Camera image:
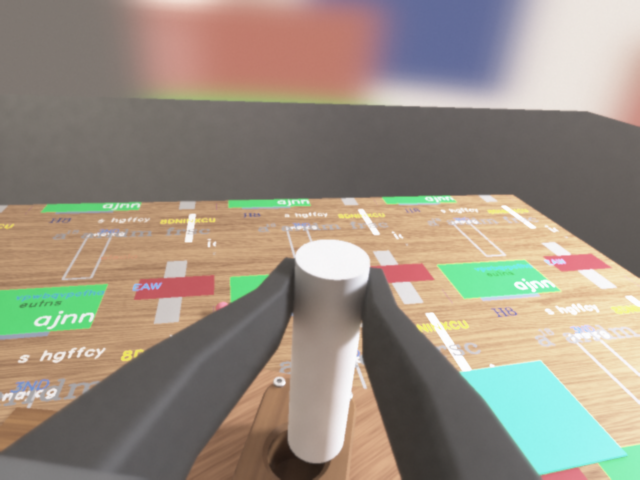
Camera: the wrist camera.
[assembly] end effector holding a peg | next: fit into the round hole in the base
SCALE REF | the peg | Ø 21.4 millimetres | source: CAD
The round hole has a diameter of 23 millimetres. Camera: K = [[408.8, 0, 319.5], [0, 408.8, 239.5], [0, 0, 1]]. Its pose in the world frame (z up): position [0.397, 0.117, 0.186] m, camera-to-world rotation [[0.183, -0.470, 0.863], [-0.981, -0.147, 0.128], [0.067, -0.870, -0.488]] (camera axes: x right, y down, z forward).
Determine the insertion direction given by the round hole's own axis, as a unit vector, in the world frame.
[0.00, 0.00, -1.00]
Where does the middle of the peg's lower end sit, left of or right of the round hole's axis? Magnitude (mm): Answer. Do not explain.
7 mm right
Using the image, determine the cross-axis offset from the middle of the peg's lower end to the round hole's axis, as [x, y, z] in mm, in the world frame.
[-3.2, 6.2, 0.0]
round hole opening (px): (297, 451)
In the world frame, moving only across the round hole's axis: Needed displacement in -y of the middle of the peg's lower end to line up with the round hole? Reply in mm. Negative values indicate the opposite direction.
-6
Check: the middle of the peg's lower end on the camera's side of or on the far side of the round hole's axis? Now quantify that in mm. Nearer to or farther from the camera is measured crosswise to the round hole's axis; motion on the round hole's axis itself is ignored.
2 mm to the far side
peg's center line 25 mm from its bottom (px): (319, 391)
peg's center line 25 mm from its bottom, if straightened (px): (319, 391)
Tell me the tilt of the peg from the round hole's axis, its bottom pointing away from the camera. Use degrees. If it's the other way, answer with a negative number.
0
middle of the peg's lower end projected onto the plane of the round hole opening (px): (314, 447)
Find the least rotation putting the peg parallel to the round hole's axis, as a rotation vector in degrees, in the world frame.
[0, 0, 0]
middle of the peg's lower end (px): (315, 436)
